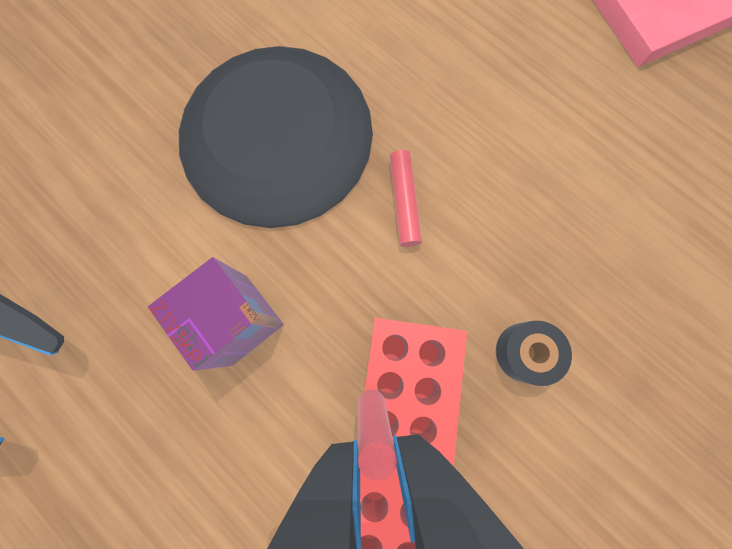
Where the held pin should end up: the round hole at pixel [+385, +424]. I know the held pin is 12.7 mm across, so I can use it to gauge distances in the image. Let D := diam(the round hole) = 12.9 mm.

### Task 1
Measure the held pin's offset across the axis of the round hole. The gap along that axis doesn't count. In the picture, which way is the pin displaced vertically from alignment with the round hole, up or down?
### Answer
Up

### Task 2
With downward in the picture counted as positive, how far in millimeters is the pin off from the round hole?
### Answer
-10.9 mm

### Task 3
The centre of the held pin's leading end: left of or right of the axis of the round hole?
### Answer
Left

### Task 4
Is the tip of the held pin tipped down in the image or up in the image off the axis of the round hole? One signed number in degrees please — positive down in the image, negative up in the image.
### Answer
-11.7

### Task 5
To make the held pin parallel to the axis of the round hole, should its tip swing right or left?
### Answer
Right
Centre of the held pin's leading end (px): (371, 403)
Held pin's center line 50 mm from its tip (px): (376, 453)
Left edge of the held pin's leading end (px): (357, 403)
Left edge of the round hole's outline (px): (371, 424)
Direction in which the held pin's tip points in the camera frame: [-0.02, -0.02, 1.00]

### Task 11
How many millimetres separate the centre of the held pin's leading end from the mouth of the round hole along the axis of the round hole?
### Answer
Can't tell exactly from nearly end-on: about 0 to 17 mm. A side view would help.
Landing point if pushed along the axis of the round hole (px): (371, 400)
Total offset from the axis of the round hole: 12.7 mm
